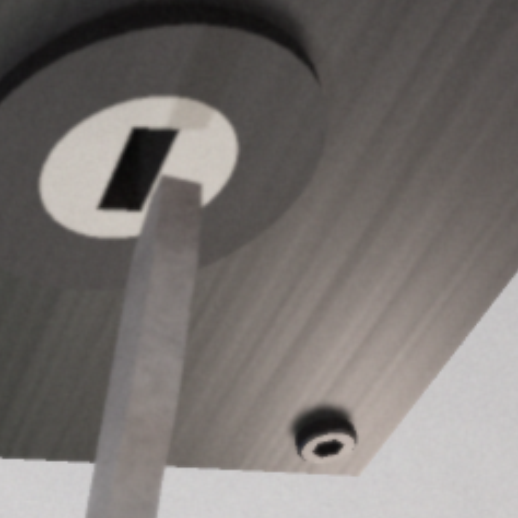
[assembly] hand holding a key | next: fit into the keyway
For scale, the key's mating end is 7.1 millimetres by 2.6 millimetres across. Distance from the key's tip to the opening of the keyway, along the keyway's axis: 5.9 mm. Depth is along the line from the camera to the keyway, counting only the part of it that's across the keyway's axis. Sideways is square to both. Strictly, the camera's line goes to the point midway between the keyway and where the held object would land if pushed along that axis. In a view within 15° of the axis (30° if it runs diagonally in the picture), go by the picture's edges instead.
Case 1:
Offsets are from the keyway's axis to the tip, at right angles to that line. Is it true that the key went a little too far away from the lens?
No
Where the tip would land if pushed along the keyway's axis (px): (161, 129)
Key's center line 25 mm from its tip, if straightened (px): (249, 494)
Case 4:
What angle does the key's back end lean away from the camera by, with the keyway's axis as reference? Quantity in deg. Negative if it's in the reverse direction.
-9
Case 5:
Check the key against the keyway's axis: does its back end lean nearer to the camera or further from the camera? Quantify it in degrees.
Nearer, 9°
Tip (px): (176, 191)
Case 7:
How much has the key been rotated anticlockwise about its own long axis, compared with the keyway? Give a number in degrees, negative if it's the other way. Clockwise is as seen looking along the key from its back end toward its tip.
0
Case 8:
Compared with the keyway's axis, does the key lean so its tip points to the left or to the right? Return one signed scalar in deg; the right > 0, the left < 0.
+14
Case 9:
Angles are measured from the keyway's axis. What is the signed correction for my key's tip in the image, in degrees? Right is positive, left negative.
-14°
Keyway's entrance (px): (136, 170)
